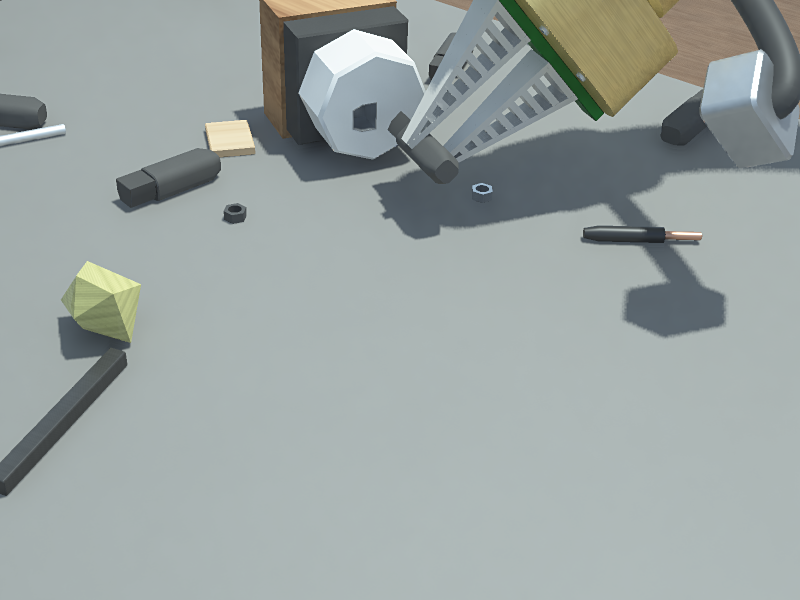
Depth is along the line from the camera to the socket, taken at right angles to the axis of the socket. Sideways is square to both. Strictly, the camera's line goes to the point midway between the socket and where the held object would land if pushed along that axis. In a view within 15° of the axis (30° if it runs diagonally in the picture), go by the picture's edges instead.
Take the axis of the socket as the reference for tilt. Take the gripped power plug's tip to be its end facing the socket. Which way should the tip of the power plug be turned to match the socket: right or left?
Right
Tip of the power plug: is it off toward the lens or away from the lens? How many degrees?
Away from the lens, 3°
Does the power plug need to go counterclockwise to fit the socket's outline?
No
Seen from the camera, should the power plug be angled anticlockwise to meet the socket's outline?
No
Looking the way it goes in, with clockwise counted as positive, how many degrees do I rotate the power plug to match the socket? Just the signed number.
+41
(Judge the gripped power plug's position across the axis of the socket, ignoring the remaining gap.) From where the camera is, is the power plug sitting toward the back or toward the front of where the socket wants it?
back
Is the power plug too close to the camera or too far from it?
Too far
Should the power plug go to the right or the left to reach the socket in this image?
The left
